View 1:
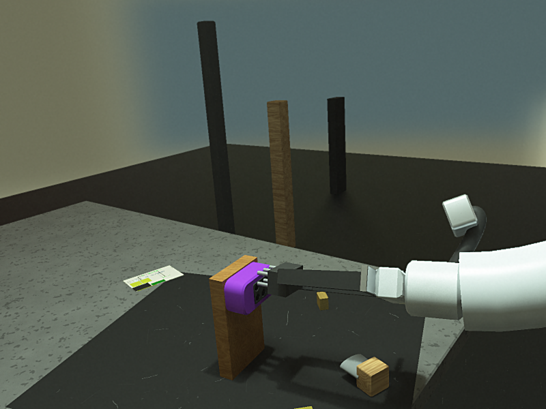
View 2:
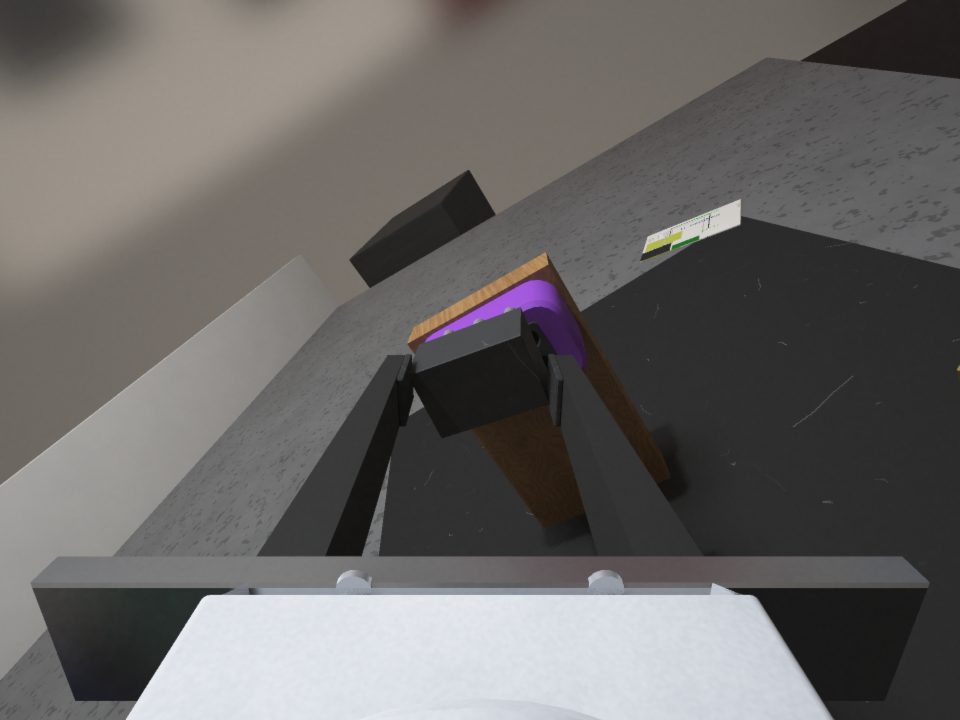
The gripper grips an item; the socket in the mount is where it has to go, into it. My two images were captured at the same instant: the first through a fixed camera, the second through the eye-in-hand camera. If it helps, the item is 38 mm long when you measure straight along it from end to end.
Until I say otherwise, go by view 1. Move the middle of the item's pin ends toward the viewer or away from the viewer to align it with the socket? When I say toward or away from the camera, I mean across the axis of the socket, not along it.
away

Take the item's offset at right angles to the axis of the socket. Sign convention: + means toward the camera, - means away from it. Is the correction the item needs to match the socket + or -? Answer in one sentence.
The correction is -.

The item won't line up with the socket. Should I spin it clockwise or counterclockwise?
Spin it 9° counterclockwise.

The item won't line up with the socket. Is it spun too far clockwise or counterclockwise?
It's spun 9° too far clockwise.

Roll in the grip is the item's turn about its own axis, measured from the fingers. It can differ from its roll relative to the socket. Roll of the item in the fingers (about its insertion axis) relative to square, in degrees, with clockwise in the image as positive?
-23°

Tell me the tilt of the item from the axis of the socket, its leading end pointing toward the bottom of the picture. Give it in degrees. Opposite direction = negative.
1
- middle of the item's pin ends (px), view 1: (264, 275)
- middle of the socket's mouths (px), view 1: (263, 287)
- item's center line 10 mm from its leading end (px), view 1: (272, 276)
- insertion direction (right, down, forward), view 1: [-0.86, -0.10, 0.50]
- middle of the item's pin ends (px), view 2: (486, 338)
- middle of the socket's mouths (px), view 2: (509, 367)
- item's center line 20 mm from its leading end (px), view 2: (482, 363)
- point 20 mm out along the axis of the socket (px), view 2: (509, 394)
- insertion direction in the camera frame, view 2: [0.06, -0.46, 0.89]
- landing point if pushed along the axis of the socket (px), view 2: (486, 335)
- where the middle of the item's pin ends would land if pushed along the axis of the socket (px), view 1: (262, 274)

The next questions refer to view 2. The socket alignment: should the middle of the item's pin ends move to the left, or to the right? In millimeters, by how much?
9 mm right

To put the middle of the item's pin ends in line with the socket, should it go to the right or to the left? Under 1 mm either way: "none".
right
